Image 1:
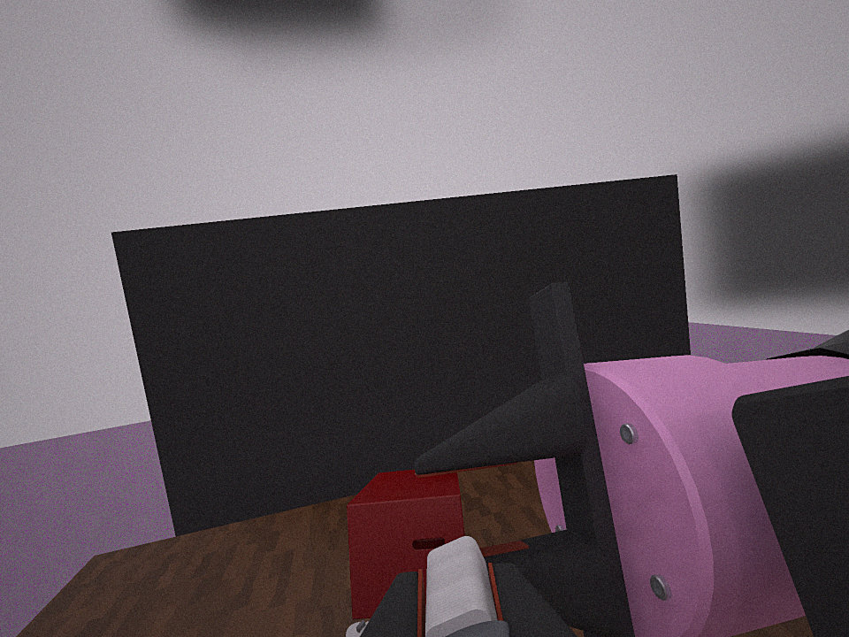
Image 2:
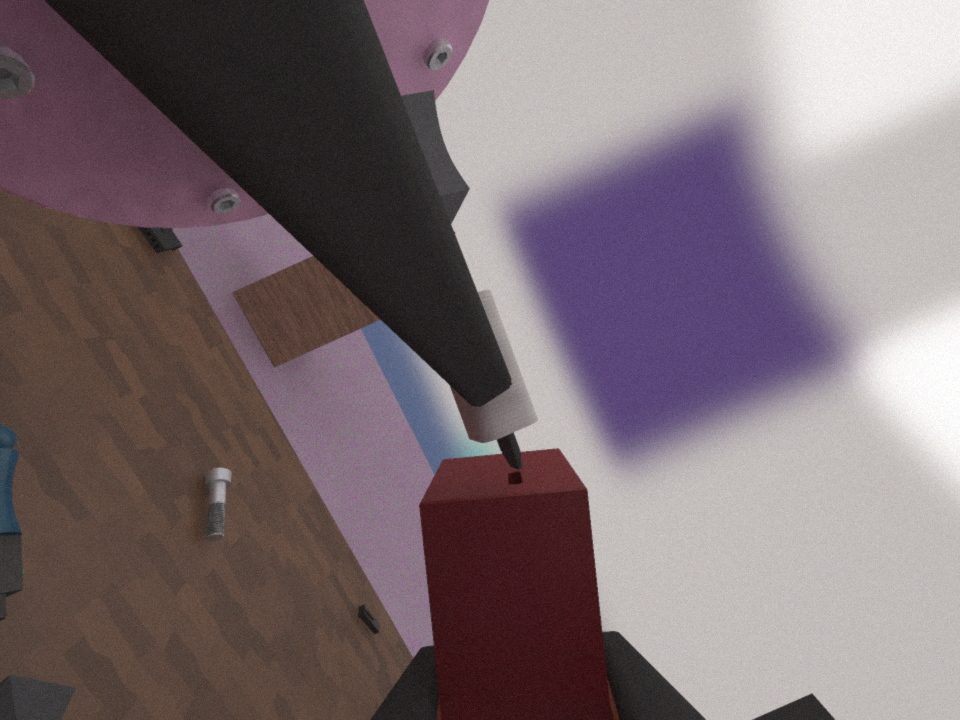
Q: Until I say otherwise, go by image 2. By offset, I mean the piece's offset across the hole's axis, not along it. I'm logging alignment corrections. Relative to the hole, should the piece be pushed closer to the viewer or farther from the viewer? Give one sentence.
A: It should be pushed farther from the viewer.
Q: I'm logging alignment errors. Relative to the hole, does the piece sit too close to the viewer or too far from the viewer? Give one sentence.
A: It sits too close to the viewer.
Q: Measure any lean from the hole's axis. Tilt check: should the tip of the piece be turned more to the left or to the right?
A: left
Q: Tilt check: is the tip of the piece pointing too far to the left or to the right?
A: right
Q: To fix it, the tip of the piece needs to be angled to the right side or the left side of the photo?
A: It needs to be angled to the left side.
